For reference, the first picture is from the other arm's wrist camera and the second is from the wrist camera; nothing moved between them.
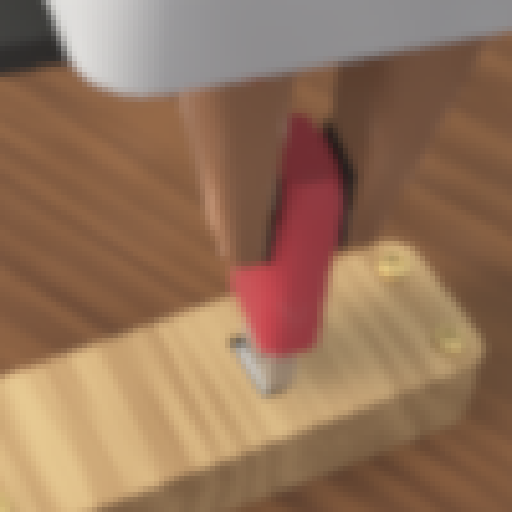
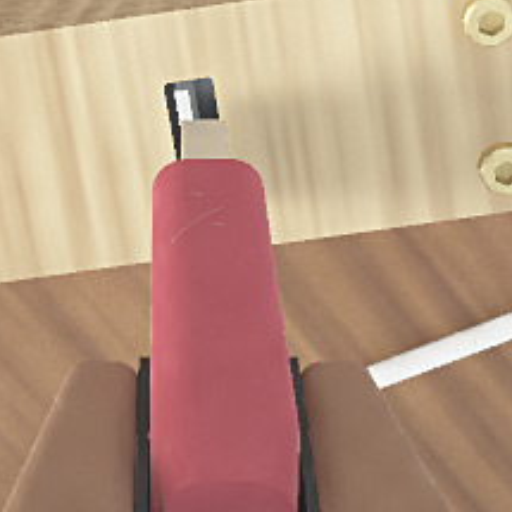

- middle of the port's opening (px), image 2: [197, 135]

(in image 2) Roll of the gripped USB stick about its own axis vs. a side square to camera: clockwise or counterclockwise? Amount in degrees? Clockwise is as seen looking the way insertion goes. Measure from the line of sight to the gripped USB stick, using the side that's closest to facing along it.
3.6° clockwise

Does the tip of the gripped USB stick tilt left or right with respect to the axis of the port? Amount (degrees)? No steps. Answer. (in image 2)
0.6° left
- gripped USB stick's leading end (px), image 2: [203, 172]
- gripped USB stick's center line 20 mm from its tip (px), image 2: [210, 292]
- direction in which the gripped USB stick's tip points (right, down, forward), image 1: [0.03, 0.73, 0.68]

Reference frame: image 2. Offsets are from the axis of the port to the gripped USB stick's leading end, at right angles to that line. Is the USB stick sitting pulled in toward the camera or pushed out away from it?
Pushed out away from the camera, 2.1 mm.

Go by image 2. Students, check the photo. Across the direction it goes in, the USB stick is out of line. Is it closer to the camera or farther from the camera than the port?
Farther
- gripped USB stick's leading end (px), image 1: [267, 359]
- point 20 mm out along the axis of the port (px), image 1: [268, 289]
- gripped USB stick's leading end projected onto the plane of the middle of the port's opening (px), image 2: [202, 153]

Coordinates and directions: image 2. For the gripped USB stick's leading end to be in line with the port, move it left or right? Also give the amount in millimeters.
0.5 mm left

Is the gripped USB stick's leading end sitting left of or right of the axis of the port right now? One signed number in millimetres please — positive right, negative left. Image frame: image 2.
0.5
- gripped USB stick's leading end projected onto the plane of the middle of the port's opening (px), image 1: [265, 373]
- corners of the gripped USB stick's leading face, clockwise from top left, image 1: [242, 333], [268, 327], [293, 386], [266, 392]
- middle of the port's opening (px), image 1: [258, 364]
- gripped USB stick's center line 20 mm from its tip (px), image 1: [279, 281]

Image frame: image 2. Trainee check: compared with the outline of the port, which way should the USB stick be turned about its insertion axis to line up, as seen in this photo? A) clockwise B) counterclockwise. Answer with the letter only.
B

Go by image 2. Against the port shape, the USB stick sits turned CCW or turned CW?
CW
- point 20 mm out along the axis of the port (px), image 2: [201, 248]

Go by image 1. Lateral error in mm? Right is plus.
1.4 mm

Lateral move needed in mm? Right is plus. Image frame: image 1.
-1.4 mm
